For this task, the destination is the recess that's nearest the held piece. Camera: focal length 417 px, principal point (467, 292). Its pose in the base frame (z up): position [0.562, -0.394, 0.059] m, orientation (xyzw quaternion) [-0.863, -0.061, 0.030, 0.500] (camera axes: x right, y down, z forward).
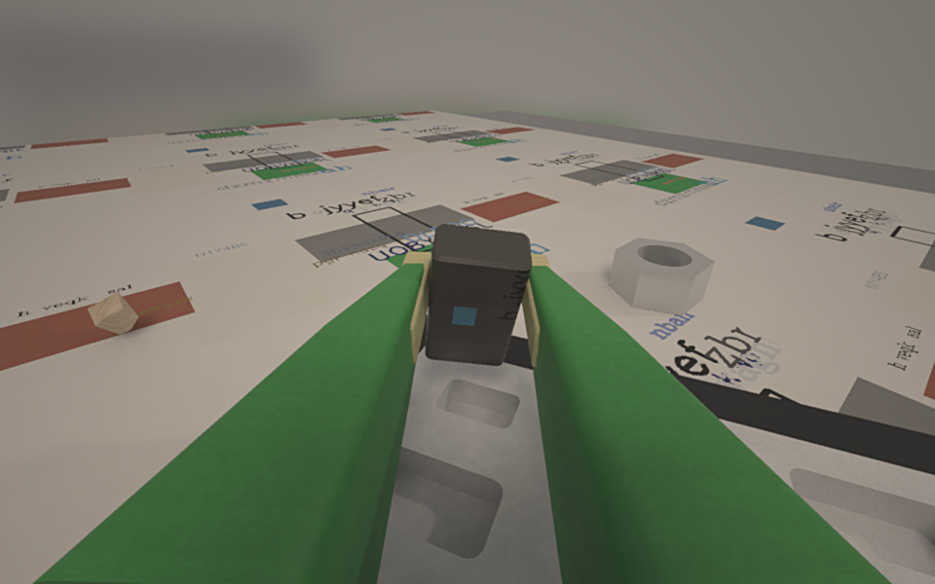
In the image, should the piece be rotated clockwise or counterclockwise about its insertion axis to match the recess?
clockwise
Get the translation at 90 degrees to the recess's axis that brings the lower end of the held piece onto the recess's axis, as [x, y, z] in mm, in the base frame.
[4.4, -4.8, 0.0]
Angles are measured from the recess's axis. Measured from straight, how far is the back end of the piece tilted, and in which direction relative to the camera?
16°, toward the camera
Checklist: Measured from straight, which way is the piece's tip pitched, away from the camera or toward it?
The tip is pitched 16° away from the camera.
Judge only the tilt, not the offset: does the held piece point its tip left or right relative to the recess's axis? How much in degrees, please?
6° left
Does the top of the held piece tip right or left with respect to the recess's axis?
right
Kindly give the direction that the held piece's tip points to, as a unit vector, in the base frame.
[-0.14, 0.25, -0.96]
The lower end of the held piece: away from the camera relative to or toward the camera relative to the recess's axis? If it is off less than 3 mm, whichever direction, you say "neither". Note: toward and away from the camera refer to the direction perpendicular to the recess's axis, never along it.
away
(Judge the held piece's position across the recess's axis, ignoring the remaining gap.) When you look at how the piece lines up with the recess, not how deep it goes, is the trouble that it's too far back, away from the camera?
Yes
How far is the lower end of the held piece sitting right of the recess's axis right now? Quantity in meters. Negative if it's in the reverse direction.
-0.0038
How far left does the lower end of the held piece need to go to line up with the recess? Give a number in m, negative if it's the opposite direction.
-0.0038
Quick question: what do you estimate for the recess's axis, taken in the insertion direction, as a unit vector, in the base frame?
[0.00, 0.00, -1.00]
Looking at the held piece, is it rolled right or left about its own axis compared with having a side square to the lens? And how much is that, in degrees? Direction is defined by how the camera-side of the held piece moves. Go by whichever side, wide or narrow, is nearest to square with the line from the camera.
5° right
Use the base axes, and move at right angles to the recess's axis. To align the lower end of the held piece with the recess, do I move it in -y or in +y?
-y
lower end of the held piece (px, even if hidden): (464, 345)
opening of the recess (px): (478, 401)
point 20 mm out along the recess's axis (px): (479, 342)
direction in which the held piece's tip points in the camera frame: [-0.11, 0.70, 0.71]
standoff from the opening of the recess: 0.0150 m
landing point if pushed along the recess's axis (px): (464, 388)
